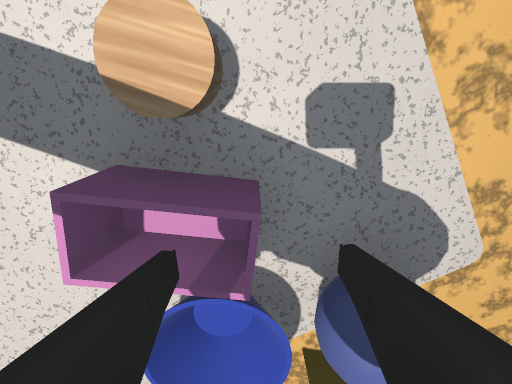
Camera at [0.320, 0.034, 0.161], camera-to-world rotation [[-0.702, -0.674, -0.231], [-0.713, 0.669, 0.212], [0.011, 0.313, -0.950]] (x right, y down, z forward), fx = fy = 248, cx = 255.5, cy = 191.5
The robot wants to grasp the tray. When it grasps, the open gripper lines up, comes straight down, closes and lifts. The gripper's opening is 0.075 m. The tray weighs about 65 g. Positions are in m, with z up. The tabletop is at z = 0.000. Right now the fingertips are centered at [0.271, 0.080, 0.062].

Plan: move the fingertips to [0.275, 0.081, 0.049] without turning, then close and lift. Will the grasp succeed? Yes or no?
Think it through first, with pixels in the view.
Open fingertips: [178, 246] and [323, 241]
Their height above the table: 0.049 m
Way in: clear.
The fingers overlap it by 0.008 m from their tips.
Width at the pads: 0.005 m
Once gripped, the pads press on it head-on.
Weight: about 65 g
Center of mass: [177, 222], 0.045 m horizontally from the middle of where it's gripped
The pads can hold that.
Answer: Yes

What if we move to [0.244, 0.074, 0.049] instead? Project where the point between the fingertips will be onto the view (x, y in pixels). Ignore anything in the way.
[301, 271]

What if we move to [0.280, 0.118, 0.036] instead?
[200, 266]

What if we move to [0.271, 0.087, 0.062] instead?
[246, 270]

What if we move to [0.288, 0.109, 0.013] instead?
[207, 229]

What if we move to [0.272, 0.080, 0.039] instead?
[256, 237]

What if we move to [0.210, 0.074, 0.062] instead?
[348, 326]
